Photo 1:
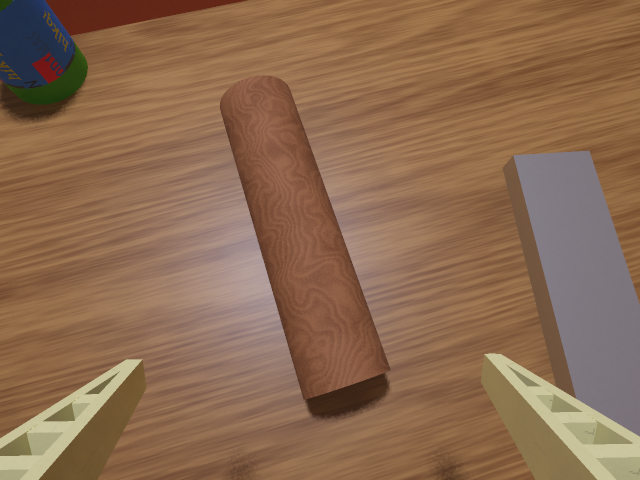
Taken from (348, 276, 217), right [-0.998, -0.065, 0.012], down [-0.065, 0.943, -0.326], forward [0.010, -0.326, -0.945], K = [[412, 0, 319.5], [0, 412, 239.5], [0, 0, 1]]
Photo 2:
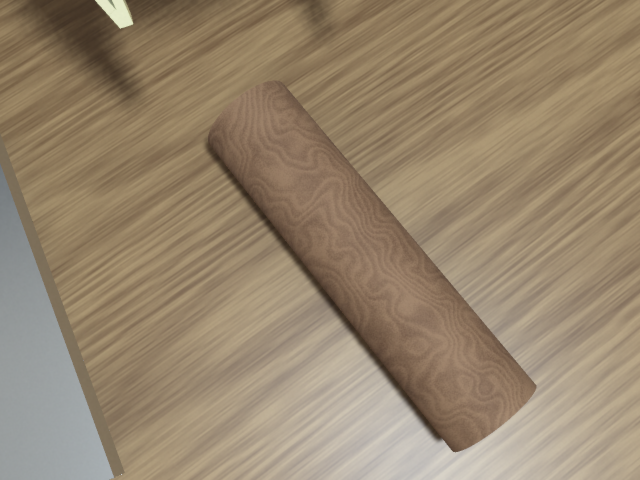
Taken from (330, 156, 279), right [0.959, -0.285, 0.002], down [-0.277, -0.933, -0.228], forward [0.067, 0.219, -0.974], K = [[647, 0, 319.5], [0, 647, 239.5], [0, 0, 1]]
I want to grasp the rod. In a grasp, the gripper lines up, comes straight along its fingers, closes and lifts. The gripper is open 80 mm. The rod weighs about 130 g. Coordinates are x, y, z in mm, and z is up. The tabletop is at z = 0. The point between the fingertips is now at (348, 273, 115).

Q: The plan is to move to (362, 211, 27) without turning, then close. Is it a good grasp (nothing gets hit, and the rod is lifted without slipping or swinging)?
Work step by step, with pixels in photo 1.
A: Open fingertips: (213, 241) and (377, 239)
Their height above the table: 27 mm
Way in: clear.
The fingers overlap it by 20 mm from their tips.
Width at the pads: 42 mm
Once gripped, the pads press on it about 25° from head-on.
Weight: about 130 g
Center of mass: (296, 226)
The pads can hold that.
Answer: Yes.

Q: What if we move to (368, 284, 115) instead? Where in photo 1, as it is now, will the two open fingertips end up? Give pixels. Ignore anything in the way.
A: (49, 417) and (400, 410)

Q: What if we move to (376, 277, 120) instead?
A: (7, 384) and (368, 378)

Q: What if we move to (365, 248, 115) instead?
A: (99, 264) and (411, 261)
